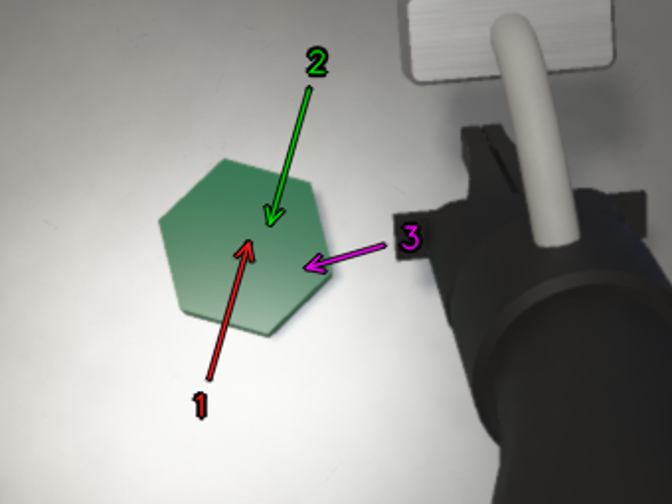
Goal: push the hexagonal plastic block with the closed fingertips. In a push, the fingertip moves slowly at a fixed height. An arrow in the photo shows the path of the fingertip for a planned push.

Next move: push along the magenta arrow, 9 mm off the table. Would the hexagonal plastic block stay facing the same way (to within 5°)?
No
